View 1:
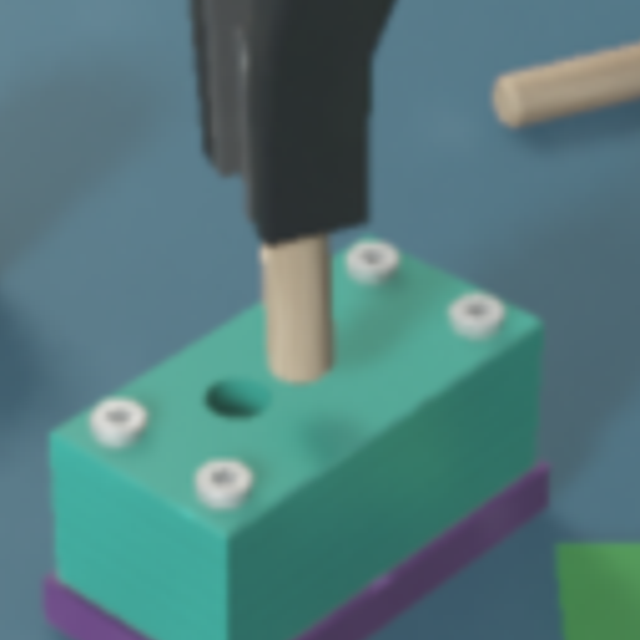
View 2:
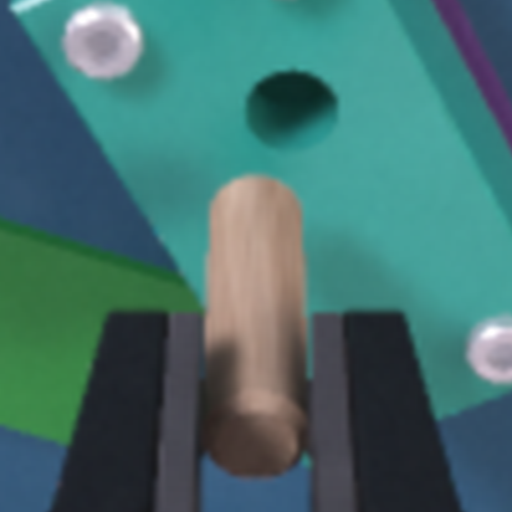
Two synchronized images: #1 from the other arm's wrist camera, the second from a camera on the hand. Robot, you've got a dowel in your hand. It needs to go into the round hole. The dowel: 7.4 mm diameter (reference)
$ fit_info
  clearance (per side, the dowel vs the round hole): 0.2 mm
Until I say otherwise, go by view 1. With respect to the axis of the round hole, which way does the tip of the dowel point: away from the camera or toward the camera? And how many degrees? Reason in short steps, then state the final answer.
If it were straight, the dowel would be seen about 54° from end-on
It's seen about 53° from end-on
Its rear end leans 54 - 53 = 1° toward the camera, so its tip points away from the camera
Answer: away, 1 degree
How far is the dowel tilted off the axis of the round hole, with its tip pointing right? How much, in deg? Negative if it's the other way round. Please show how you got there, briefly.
Tip at [302, 368]
10 mm back along its center line: [298, 294]
If it were straight, that would be at [302, 293]
The difference has a component of 3.9 px left
At about 9.13 px/mm, that's 3.9 / 9.13 = 0.4 mm
Its rear end leans asin(0.4 / 10) = 2° that way, so its tip points right
Answer: 2
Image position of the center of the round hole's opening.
[237, 398]
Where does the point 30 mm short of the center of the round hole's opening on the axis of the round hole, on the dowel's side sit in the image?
[235, 171]
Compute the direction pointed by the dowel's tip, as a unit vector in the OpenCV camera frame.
[0.07, 0.78, 0.62]
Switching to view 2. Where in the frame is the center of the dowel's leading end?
[256, 209]
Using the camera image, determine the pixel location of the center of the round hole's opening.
[291, 111]
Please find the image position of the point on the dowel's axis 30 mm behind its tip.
[256, 442]
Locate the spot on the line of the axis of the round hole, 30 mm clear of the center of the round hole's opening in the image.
[297, 338]
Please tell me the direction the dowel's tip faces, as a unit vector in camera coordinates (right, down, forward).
[0.00, -0.42, 0.91]
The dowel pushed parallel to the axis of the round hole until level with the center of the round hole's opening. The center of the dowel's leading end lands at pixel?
[256, 179]
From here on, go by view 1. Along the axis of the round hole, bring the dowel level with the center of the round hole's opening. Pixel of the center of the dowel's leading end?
[302, 400]
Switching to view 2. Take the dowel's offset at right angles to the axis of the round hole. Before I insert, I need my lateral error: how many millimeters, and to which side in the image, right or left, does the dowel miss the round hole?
3.0 mm, left
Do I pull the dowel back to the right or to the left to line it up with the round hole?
right
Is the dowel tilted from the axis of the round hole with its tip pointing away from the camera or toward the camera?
away
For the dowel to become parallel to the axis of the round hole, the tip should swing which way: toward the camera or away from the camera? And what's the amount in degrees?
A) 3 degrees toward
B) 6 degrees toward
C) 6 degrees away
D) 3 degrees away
A
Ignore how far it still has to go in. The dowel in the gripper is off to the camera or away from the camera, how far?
Away from the camera, 6.6 mm.
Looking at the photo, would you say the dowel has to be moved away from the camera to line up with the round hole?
No
